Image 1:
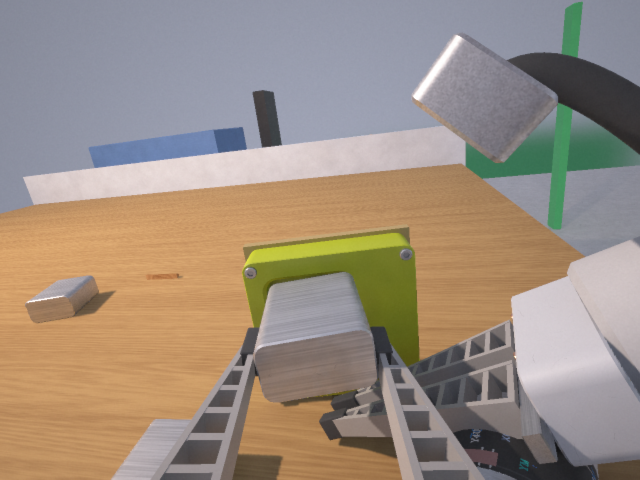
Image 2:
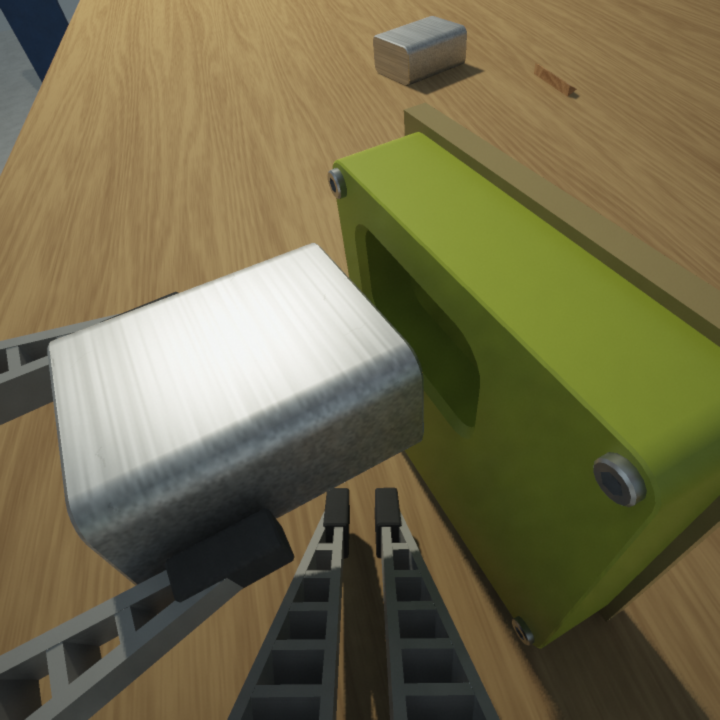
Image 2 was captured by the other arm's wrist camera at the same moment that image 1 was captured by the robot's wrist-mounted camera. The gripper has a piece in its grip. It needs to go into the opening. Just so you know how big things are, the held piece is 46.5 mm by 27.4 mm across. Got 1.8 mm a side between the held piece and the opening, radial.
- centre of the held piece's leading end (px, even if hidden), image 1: (313, 300)
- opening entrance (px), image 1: (310, 301)
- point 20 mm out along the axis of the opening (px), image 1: (309, 319)
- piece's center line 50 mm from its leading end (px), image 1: (316, 356)
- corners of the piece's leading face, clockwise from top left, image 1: (268, 285), (351, 271), (357, 314), (278, 328)
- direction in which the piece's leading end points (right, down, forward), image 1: [-0.04, -0.27, 0.96]
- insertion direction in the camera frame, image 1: [0.00, -0.31, 0.95]
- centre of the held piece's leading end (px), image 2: (365, 336)
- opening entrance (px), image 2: (409, 328)
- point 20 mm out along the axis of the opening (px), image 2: (333, 362)
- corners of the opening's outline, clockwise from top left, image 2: (355, 221), (476, 354), (467, 442), (367, 312)
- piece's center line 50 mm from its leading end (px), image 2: (132, 441)
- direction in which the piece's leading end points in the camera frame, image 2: [0.87, -0.40, 0.28]
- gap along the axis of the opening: 12 mm
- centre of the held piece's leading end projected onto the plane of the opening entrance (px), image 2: (415, 314)
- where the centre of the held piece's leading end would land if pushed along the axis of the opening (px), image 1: (314, 289)
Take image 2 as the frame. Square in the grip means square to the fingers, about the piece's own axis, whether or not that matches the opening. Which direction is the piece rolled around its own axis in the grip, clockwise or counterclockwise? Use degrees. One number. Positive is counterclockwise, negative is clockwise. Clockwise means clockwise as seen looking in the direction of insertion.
+10
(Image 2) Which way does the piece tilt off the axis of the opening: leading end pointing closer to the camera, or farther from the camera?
farther
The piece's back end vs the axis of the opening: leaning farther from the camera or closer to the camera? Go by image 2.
closer
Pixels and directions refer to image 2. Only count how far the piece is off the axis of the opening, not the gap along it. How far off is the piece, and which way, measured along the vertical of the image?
2 mm toward the top
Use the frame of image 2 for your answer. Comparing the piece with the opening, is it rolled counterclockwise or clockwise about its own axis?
counterclockwise
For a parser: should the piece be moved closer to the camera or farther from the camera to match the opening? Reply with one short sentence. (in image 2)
It should be moved farther from the camera.
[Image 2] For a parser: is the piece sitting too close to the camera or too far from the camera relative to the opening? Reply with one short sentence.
It is too close to the camera.
